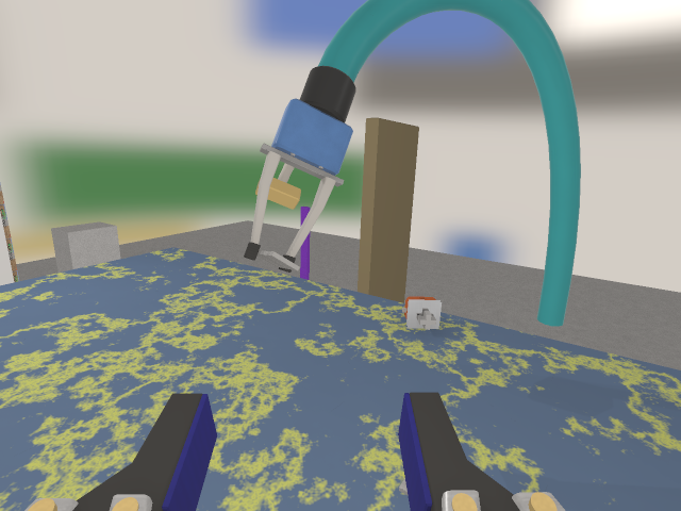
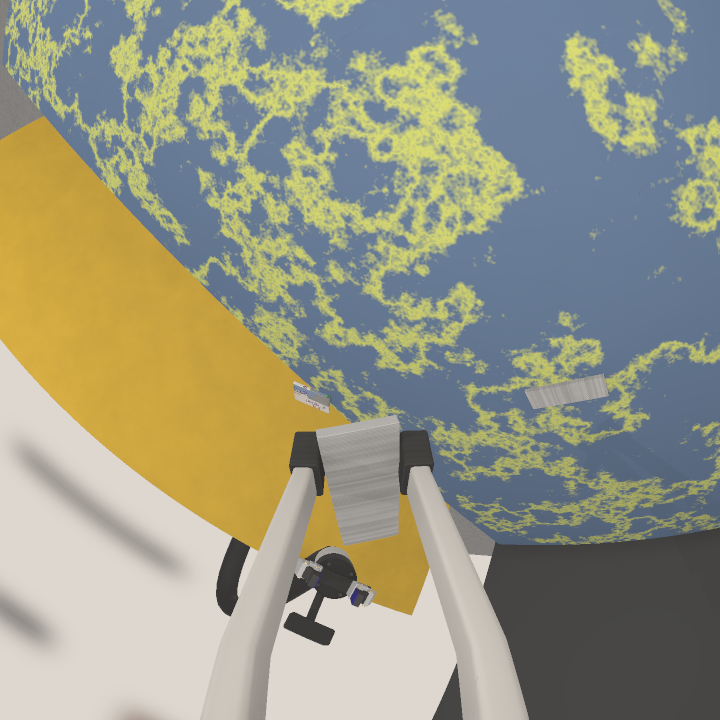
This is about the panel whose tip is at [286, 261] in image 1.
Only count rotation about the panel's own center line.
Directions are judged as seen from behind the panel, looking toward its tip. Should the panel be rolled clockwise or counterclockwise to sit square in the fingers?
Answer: Clockwise

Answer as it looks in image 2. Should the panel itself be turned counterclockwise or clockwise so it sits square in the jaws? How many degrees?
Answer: Clockwise, 11°

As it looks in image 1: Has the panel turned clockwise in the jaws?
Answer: Yes
